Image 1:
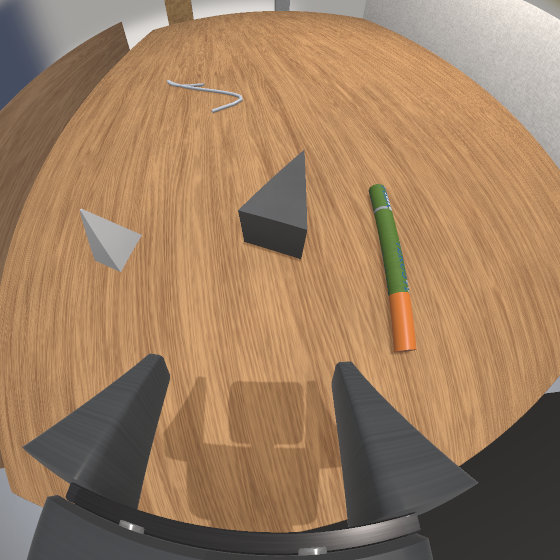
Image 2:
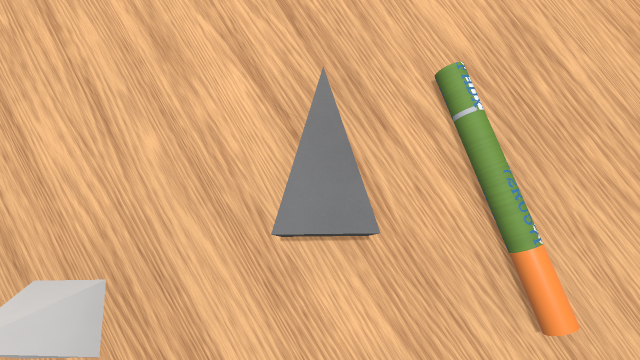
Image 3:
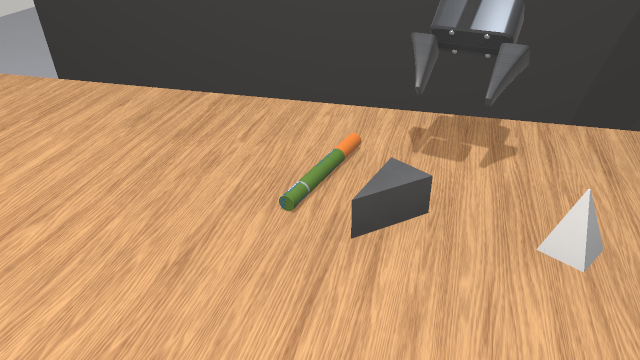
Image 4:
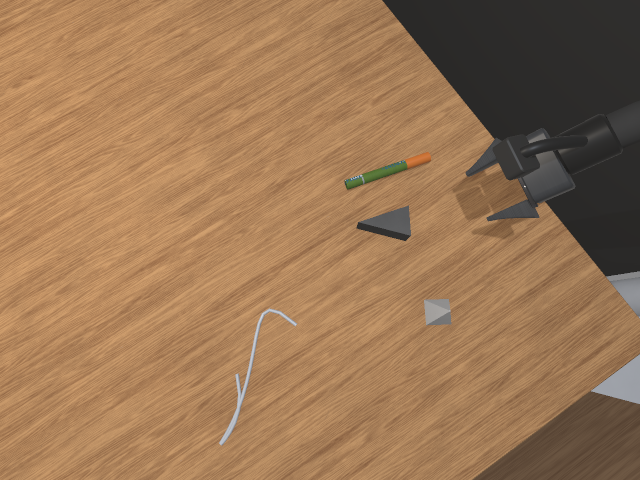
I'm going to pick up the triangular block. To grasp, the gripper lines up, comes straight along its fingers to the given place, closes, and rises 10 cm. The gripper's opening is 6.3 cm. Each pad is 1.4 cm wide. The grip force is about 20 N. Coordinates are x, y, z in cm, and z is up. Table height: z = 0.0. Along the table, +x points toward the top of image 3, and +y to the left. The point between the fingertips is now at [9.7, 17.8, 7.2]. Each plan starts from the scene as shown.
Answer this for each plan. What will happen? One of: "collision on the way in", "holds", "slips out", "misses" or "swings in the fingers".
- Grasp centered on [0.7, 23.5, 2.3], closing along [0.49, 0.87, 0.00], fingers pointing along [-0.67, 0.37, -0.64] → holds
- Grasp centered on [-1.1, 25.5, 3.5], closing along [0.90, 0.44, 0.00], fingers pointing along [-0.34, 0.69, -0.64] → slips out
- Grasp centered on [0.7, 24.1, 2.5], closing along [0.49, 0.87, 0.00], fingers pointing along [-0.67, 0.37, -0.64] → holds
